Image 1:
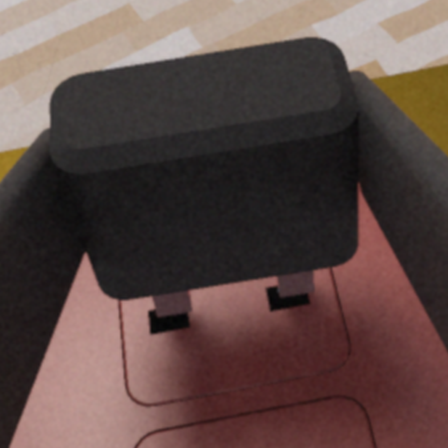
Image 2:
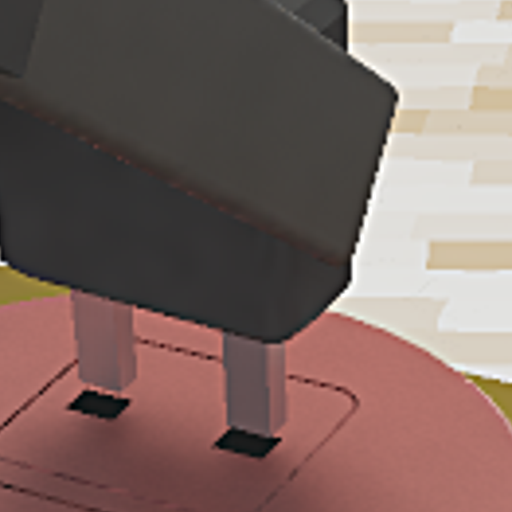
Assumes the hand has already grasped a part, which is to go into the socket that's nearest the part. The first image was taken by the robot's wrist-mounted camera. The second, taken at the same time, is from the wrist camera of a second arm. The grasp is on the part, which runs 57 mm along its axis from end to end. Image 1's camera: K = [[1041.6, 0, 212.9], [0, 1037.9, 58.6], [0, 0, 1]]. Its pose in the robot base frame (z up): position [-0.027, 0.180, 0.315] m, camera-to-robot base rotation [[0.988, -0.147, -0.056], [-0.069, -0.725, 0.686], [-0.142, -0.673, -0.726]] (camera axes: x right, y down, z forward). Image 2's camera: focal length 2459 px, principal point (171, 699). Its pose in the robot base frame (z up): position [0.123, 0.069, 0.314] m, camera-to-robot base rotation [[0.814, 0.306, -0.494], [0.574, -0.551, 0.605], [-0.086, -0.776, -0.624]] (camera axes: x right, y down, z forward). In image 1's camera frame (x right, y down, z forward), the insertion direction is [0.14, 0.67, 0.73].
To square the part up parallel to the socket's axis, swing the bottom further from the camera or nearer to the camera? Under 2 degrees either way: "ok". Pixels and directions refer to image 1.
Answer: ok

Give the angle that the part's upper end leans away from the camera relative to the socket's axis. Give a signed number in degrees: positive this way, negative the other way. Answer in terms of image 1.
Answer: -1
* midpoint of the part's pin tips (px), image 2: (181, 404)

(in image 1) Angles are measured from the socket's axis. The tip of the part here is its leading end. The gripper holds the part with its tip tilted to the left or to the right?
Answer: The tip is tilted to the left.

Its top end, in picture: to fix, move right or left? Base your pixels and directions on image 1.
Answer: left
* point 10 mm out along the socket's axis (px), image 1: (220, 278)
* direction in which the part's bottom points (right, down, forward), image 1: [0.10, 0.67, 0.73]
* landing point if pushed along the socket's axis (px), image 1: (237, 304)
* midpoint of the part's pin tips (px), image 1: (235, 295)

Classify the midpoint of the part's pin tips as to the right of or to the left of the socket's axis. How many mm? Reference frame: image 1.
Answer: 2 mm right

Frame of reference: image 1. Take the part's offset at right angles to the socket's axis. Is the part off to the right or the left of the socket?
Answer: It's off to the right.
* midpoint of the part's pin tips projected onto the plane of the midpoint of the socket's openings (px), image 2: (184, 425)
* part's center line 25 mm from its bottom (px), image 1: (221, 218)
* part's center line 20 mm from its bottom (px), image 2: (172, 264)
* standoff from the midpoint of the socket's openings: 3 mm

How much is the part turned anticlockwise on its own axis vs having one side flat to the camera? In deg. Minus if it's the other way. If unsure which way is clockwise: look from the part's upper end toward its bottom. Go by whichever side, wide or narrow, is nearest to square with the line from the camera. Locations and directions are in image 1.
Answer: -1
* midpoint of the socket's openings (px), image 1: (228, 307)
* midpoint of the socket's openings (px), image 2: (171, 423)
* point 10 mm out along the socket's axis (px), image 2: (164, 355)
